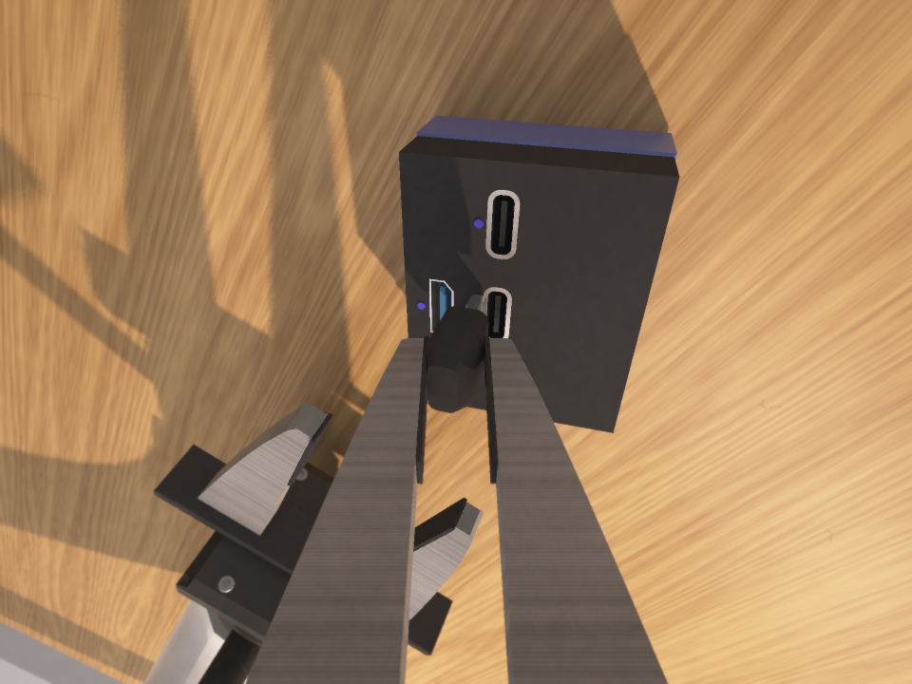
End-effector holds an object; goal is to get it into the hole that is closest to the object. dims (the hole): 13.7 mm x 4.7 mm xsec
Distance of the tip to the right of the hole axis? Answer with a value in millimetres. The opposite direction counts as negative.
-4.0
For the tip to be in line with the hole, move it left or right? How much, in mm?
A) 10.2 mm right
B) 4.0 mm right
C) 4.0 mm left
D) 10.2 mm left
B
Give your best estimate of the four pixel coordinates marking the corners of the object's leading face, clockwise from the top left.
[470, 293], [487, 295], [484, 341], [469, 338]
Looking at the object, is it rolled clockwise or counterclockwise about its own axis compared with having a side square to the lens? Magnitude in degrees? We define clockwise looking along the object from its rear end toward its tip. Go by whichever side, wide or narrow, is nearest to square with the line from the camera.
20° counterclockwise
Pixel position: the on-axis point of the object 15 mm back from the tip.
[460, 353]
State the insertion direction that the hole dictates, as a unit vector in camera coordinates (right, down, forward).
[0.24, -0.57, 0.79]
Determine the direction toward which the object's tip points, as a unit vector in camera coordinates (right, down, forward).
[0.29, -0.56, 0.78]
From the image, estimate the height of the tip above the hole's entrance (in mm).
1.8
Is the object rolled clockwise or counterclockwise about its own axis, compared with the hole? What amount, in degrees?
0°
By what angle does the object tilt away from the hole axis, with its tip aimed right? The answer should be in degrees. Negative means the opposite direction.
3
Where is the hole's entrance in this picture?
[496, 316]
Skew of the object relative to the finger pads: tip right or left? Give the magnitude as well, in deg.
17° right
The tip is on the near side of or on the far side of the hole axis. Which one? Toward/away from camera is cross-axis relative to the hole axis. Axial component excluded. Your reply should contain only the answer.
far side
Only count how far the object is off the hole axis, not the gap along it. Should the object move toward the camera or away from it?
toward
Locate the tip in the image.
[477, 317]
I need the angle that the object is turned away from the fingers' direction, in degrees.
18
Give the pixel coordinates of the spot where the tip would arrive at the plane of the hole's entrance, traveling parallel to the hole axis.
[479, 314]
